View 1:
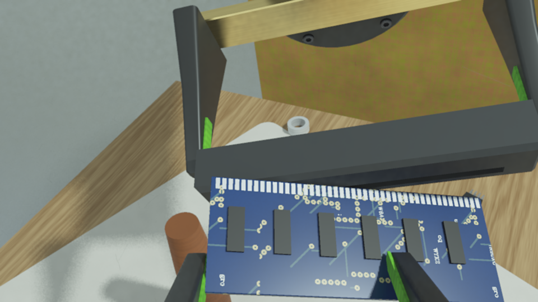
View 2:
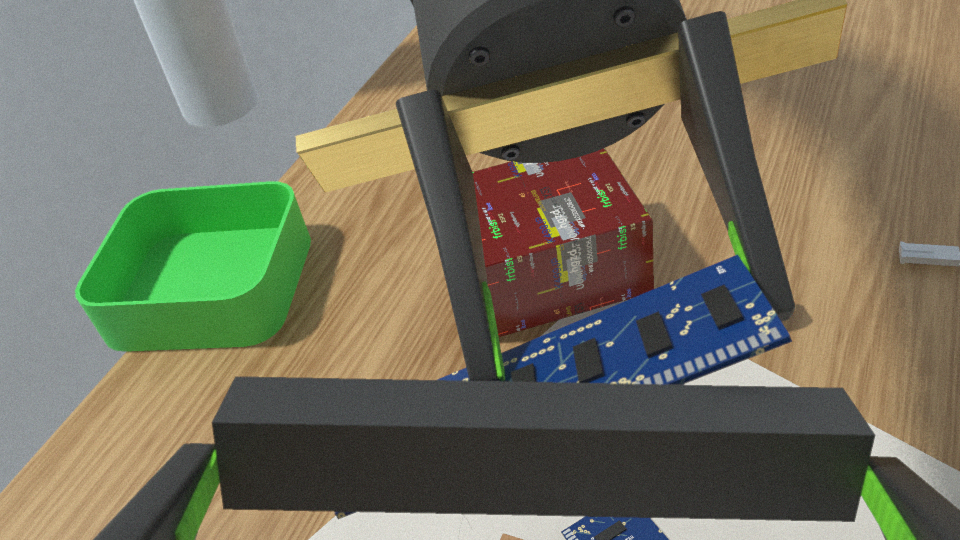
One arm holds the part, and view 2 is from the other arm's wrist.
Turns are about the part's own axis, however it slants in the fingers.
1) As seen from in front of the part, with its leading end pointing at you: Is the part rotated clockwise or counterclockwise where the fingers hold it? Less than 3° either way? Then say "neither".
Counterclockwise
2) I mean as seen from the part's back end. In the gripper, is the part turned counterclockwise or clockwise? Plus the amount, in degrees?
Clockwise, 11°
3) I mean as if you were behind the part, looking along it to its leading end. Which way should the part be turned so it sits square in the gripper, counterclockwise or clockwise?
Counterclockwise
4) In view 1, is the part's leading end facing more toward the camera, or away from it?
Away
